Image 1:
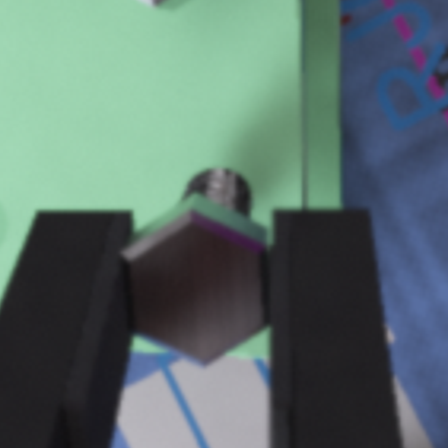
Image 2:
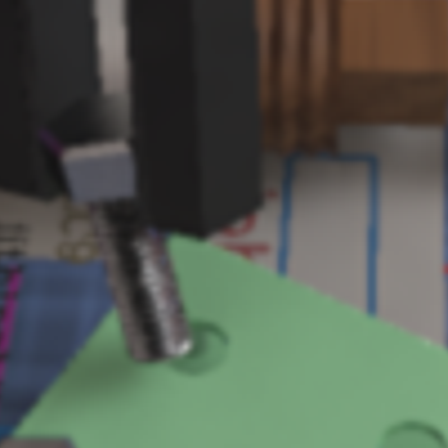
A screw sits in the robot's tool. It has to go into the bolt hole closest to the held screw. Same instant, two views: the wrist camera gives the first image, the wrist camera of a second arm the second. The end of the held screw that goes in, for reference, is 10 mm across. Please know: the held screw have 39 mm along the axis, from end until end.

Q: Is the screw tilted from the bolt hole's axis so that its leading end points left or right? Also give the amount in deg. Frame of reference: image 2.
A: Right, 7 degrees
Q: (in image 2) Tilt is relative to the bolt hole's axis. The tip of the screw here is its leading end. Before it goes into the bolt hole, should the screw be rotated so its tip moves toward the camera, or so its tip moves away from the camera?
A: It should be rotated so its tip moves away from the camera.
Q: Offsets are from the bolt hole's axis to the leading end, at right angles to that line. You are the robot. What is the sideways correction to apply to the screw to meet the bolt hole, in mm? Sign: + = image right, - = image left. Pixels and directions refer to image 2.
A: +5.2 mm
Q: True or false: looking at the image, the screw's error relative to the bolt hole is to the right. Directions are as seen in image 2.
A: False
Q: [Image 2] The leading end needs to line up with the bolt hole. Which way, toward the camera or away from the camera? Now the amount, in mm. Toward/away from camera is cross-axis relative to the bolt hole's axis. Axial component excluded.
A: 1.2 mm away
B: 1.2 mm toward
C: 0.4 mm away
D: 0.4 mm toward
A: A
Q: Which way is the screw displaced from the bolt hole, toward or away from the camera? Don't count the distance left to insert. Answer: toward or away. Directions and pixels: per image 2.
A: toward
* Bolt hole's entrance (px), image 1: [203, 226]
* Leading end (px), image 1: [217, 200]
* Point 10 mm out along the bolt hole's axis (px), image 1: [177, 235]
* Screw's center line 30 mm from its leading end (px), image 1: [202, 267]
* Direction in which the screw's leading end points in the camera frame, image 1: [0.02, -0.20, 0.98]
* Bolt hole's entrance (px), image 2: [195, 347]
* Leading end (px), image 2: [160, 345]
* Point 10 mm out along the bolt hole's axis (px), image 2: [191, 307]
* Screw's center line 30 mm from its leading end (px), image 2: [115, 174]
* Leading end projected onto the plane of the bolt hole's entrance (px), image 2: [161, 357]
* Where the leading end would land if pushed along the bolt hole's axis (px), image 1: [225, 198]
